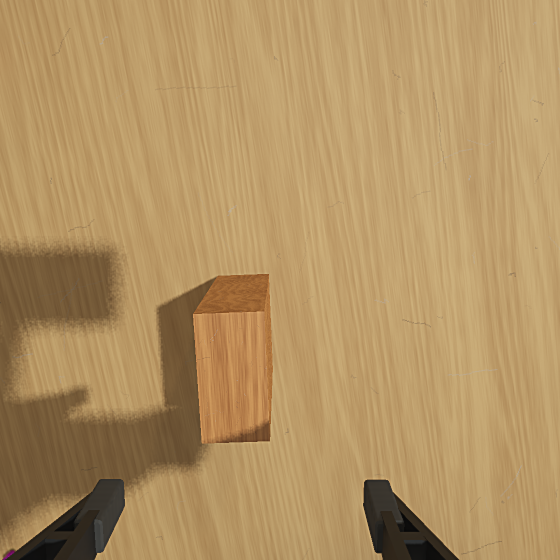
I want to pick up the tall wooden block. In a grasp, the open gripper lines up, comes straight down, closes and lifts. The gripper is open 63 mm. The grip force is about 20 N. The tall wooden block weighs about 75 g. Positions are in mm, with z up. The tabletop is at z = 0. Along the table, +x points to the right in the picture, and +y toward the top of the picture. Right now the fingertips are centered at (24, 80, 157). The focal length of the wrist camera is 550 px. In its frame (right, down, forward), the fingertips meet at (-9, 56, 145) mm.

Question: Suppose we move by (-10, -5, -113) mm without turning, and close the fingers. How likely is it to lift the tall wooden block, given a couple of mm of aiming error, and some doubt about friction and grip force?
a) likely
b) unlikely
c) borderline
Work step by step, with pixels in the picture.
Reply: Open fingertips: (171, 367) and (306, 368)
Their height above the table: 44 mm
Way in: clear.
The fingers overlap it by 41 mm from their tips.
Width at the pads: 27 mm
Once gripped, the pads press on it head-on.
Weight: about 75 g
Center of mass: (240, 346), 10 mm horizontally from the middle of where it's gripped
The pads can hold that.
Answer: a
